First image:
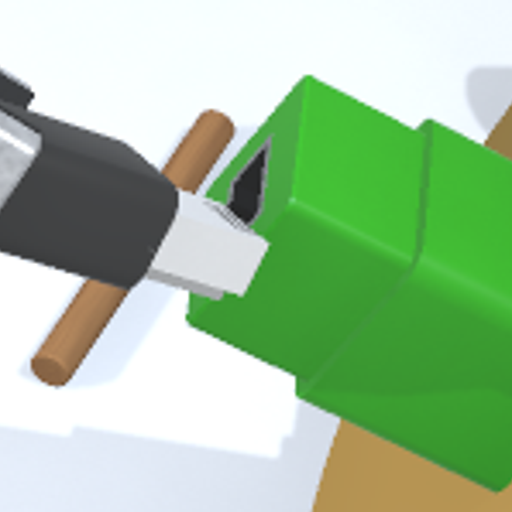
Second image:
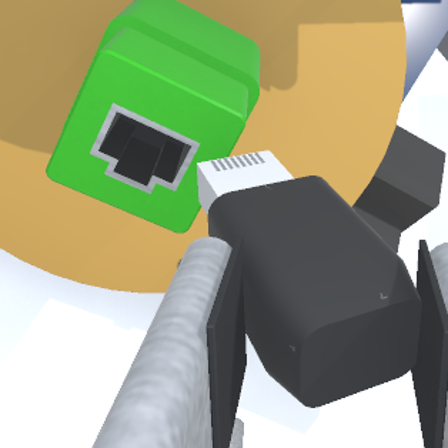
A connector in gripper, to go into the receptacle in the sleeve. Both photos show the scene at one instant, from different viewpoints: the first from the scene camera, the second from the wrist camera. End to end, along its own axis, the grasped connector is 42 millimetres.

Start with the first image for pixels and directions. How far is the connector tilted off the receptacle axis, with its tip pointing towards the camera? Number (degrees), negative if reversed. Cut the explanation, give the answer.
-20
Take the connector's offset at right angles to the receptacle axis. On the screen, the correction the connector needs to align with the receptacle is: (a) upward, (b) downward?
(a) upward
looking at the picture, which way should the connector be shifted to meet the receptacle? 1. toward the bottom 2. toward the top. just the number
2
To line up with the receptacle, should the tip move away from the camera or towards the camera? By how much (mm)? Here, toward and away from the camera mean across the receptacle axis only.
13 mm away
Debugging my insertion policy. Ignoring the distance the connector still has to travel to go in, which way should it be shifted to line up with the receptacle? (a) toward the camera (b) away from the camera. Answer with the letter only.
b
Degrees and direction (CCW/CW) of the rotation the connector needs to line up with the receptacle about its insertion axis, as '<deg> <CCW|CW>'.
29 CW
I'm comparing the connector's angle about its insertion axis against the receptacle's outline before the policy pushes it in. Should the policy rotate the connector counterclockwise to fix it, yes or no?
No.
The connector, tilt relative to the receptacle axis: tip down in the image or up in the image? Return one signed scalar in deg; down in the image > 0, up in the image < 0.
-7
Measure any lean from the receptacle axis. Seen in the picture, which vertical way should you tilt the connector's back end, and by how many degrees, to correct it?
Up, 7°
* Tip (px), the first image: (232, 249)
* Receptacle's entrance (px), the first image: (246, 197)
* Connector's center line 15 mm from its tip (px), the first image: (127, 215)
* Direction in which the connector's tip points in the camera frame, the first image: [0.65, 0.29, 0.70]
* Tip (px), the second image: (233, 174)
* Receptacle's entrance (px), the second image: (145, 148)
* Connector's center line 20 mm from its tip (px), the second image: (283, 242)
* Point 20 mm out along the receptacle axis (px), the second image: (117, 209)
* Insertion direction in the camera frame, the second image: [-0.08, -0.38, 0.92]
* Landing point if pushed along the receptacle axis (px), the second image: (234, 168)
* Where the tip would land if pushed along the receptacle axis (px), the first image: (250, 258)
